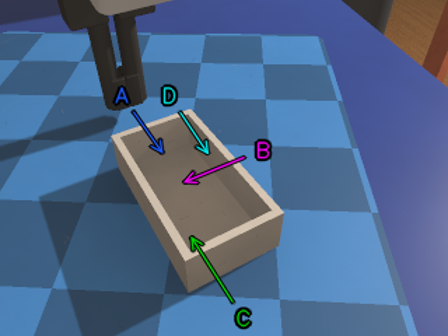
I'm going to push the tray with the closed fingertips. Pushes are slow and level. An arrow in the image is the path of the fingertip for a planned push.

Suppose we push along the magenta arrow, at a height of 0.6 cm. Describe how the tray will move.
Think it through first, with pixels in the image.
The push goes from (244, 157) to (185, 181).
In the image, it goes mostly left.
The center of mass is at (190, 191). Projected to the push's height, it's at (190, 196).
The push's line passes above the center of mass.
Pushing left, above the center of mass, turns it counterclockwise.
Answer: It slides, and turns counterclockwise by about 30° (seen from above).
